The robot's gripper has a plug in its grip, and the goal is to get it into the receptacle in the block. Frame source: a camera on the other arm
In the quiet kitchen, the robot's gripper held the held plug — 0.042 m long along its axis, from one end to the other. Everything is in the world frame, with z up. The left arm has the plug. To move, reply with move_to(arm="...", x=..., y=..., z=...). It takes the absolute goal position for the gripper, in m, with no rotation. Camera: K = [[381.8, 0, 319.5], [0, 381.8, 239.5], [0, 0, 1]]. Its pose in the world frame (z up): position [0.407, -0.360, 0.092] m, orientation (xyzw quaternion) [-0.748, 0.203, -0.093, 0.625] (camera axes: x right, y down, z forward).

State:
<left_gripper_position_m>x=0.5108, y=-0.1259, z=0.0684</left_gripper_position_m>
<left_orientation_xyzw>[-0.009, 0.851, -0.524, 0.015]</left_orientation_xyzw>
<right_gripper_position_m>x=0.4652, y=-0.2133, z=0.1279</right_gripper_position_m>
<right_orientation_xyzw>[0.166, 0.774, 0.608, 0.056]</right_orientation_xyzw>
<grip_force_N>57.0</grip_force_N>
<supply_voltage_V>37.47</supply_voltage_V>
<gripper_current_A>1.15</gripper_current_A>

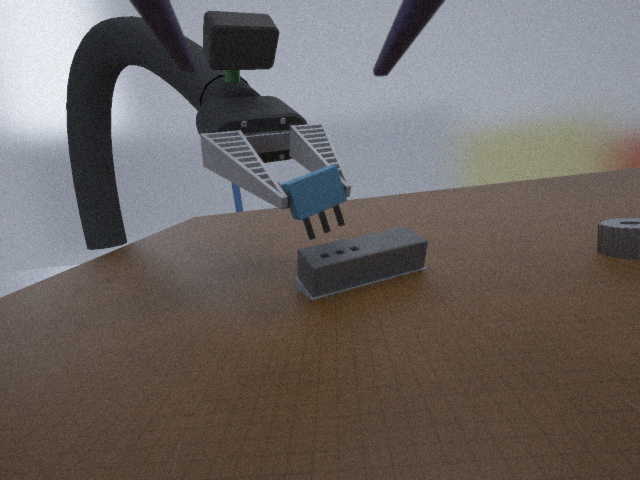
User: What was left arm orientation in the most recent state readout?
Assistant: [-0.009, 0.851, -0.524, 0.015]

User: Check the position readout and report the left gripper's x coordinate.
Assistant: 0.5108 m

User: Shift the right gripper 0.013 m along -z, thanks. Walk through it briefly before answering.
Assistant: Now at x=0.4652, y=-0.2133, z=0.1279
Move by x=0.0000, y=0.0000, z=-0.0130
x: 0.4652 + 0.0000 = 0.4652
y: -0.2133 + 0.0000 = -0.2133
z: 0.1279 - 0.0130 = 0.1149
Answer: move_to(arm="right", x=0.4652, y=-0.2133, z=0.1149)
